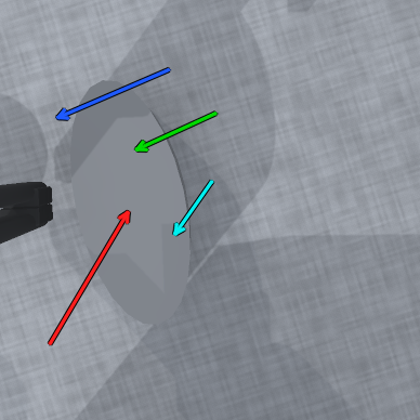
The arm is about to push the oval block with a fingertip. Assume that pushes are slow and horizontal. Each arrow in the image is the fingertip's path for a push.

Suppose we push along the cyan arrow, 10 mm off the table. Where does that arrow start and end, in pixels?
From (211, 181) to (175, 233)

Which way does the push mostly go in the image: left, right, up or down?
down

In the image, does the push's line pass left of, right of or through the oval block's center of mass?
Right of it

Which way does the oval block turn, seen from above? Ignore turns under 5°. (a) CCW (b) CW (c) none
b
